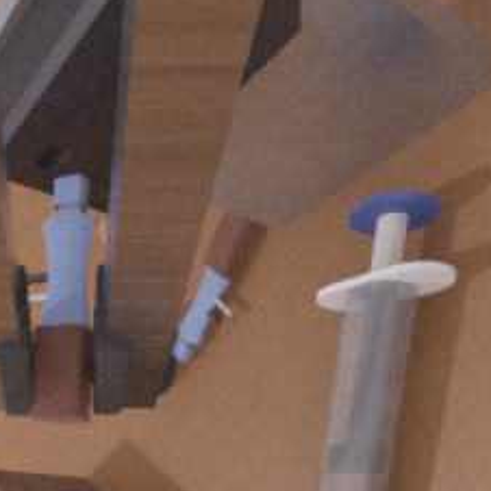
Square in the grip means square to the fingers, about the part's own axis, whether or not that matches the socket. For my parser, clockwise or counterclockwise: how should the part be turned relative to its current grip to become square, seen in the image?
clockwise
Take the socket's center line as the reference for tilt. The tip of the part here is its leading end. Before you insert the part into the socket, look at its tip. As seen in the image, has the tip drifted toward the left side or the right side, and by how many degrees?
The right side, 7 degrees
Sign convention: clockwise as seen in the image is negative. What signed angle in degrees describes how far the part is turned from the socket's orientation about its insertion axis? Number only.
-31
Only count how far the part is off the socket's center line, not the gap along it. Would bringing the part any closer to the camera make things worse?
Yes
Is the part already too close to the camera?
Yes
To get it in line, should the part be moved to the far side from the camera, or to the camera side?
To the far side from the camera, 4.9 mm.
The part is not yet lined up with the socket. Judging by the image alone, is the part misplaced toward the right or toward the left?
Toward the right
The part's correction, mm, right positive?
-3.9 mm
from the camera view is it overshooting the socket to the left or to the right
to the right
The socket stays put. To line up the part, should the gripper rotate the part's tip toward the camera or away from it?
Rotate the tip 10° away from the camera.
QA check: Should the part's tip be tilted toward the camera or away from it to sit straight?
The tip should be tilted 10° away from the camera.
